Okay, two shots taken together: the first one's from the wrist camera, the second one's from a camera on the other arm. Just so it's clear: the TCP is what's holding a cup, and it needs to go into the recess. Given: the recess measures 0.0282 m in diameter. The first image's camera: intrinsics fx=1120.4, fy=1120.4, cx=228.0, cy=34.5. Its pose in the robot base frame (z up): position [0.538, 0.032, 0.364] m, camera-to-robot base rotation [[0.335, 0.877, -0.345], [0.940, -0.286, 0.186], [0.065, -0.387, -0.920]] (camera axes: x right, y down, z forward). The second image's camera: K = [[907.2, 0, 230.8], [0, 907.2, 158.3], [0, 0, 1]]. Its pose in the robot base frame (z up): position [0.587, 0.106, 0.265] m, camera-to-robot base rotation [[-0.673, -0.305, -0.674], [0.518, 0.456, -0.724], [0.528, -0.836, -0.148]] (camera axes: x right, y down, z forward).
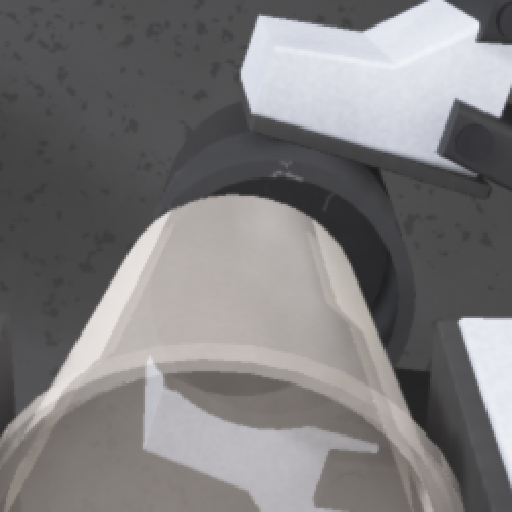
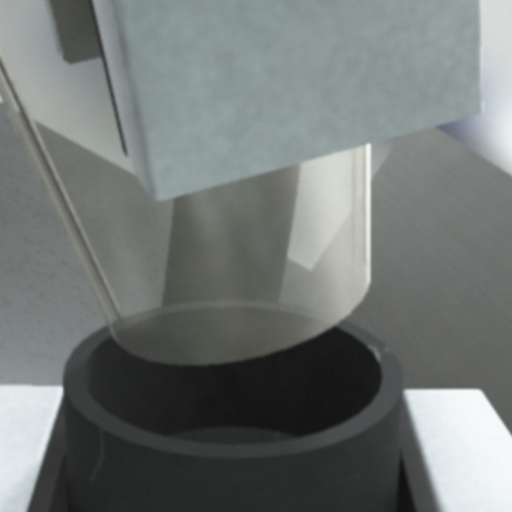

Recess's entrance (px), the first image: [273, 297]
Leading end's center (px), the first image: [237, 300]
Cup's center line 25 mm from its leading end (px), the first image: [225, 463]
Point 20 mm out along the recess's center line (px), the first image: [272, 375]
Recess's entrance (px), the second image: [233, 364]
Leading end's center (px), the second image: [239, 294]
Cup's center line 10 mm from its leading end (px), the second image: [218, 200]
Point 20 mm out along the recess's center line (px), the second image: [234, 161]
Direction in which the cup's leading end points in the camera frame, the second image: [0.20, 0.94, 0.29]
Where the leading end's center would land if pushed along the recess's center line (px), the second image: [238, 345]
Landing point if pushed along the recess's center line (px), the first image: [239, 281]
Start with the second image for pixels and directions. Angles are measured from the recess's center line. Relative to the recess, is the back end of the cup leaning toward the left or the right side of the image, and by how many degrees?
Toward the left side, 12 degrees
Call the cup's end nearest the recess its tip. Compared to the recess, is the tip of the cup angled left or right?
Right.
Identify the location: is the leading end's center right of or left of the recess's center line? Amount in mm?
Right, 0.5 mm
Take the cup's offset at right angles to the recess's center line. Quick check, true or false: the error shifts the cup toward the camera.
False
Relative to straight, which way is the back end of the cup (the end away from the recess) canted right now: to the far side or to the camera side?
Camera side
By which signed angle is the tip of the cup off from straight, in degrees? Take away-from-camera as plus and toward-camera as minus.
+4°
